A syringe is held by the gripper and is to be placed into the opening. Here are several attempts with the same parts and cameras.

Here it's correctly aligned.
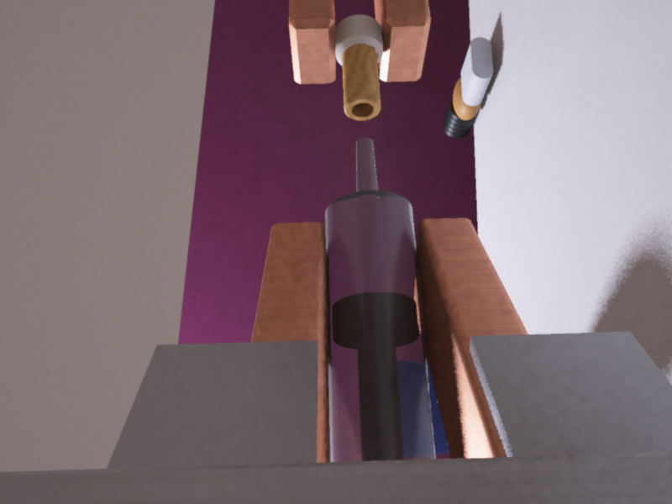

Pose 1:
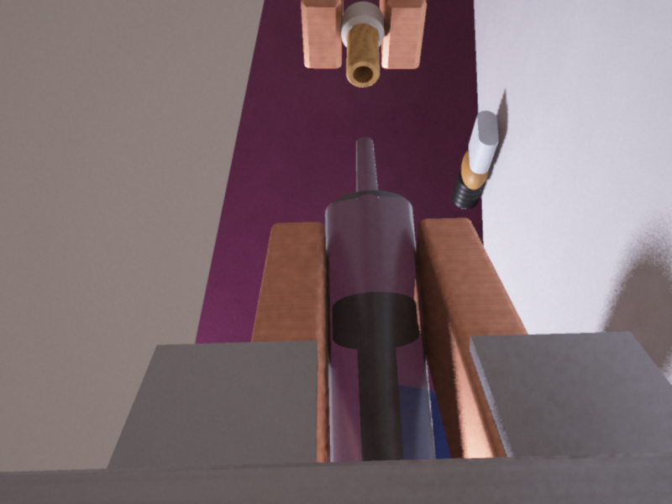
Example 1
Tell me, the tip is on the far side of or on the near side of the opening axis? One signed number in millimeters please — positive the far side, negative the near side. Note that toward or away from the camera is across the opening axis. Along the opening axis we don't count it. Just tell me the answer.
-2

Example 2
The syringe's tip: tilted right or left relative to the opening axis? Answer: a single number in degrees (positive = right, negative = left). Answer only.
-2

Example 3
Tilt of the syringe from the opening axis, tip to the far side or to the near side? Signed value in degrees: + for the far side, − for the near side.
-11
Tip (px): [364, 142]
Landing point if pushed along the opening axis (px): [363, 67]
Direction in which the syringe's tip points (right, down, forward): [-0.03, -0.90, 0.43]

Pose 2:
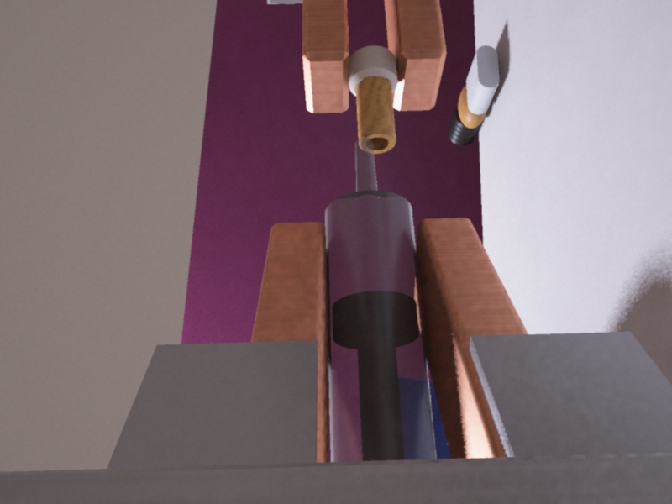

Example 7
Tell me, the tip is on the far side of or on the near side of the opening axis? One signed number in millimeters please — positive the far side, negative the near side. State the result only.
-2

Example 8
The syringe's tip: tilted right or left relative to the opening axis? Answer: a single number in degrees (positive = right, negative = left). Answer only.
0

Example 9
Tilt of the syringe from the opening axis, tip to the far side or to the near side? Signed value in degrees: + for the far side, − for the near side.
1
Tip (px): [363, 143]
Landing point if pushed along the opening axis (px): [363, 140]
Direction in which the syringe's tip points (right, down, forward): [-0.03, -0.90, 0.44]

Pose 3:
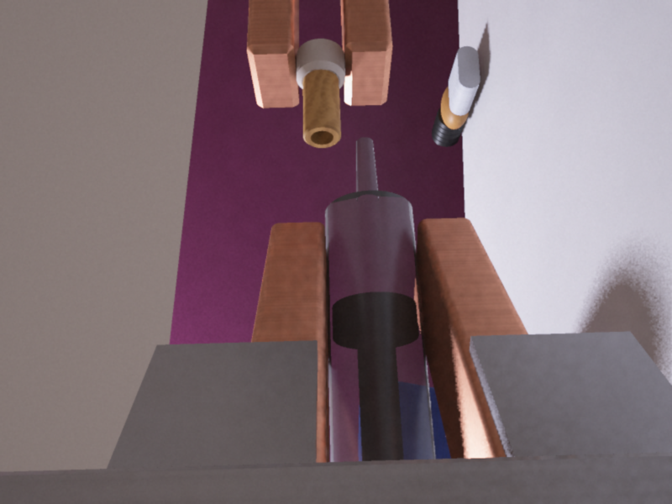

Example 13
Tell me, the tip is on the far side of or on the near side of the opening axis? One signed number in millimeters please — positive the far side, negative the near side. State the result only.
1

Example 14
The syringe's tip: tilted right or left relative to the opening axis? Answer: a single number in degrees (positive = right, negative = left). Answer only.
0

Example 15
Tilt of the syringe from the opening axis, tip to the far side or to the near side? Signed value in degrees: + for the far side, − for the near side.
0
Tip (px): [364, 142]
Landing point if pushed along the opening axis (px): [364, 138]
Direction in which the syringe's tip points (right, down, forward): [-0.03, -0.90, 0.43]

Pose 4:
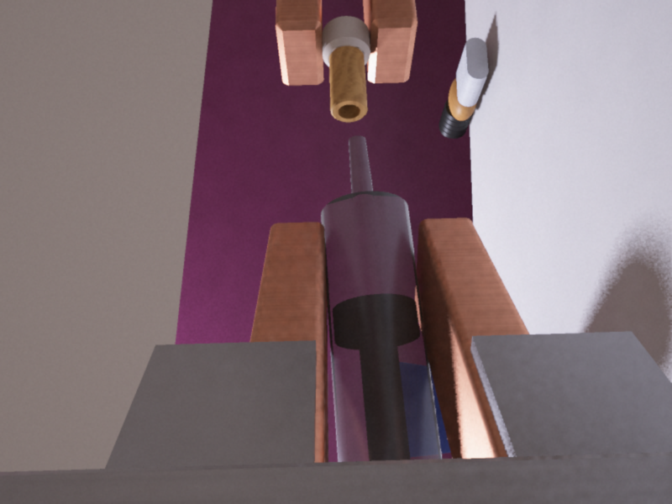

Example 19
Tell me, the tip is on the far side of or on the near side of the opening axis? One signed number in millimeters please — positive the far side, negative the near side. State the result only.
-1

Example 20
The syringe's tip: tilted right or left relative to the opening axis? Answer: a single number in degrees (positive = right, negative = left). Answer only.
-2

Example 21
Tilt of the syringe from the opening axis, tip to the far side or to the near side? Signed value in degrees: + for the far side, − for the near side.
-2
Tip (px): [357, 140]
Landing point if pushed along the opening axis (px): [355, 108]
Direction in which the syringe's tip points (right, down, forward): [-0.07, -0.91, 0.40]

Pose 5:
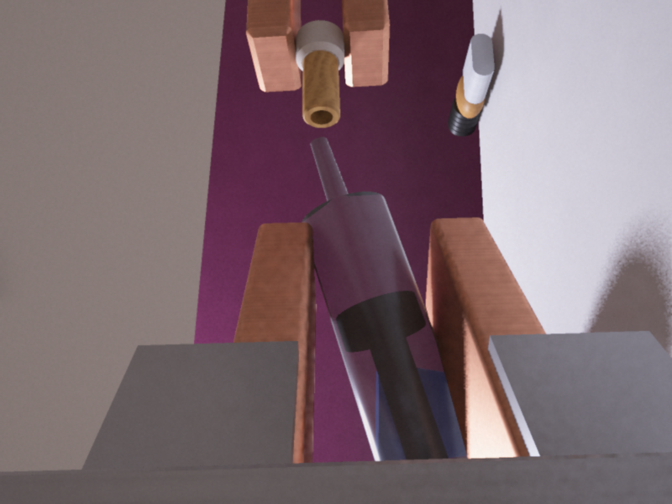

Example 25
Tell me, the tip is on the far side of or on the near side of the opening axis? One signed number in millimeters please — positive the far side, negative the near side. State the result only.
-1

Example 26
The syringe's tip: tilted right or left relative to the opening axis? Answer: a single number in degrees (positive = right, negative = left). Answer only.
-16

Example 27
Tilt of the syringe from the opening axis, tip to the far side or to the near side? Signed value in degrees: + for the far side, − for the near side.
-5
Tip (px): [318, 142]
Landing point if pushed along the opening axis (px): [318, 113]
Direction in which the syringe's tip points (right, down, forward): [-0.30, -0.90, 0.33]

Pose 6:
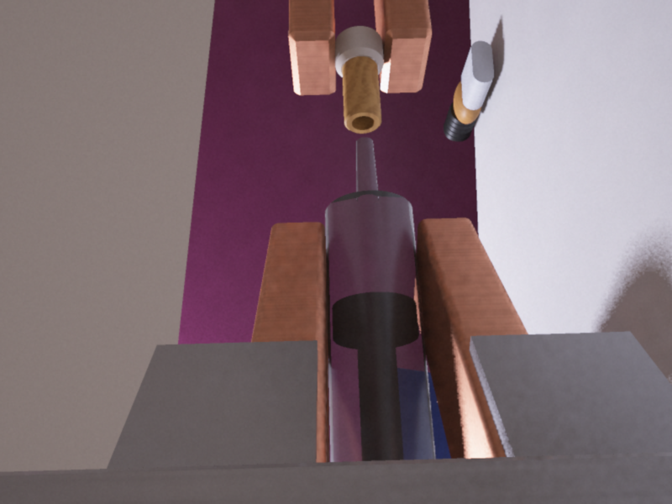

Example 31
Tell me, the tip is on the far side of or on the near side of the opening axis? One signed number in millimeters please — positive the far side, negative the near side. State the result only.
0

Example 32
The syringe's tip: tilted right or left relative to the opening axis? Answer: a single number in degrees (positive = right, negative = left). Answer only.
0

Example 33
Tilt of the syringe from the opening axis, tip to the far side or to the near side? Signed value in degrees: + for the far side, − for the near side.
0
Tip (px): [364, 142]
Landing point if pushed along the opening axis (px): [363, 123]
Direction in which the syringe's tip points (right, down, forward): [-0.03, -0.90, 0.43]

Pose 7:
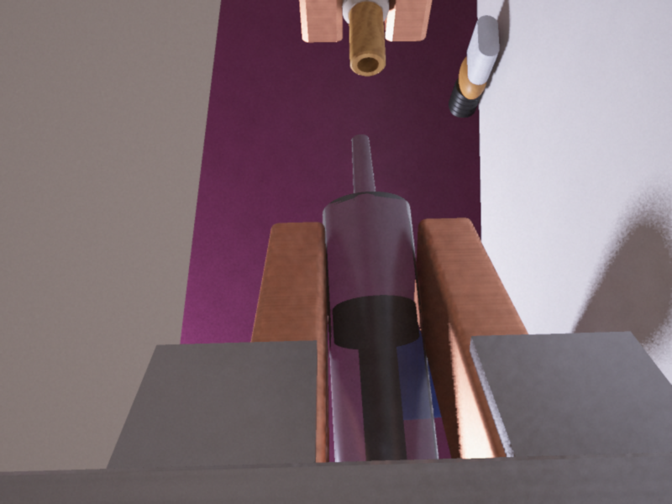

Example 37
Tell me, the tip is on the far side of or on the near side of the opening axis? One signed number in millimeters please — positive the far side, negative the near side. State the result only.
-1

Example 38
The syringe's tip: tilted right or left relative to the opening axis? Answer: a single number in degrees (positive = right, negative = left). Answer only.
-2

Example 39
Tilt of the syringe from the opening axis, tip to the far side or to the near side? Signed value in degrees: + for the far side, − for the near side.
-2
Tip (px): [360, 139]
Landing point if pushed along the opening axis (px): [357, 63]
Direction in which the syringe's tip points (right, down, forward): [-0.05, -0.92, 0.38]
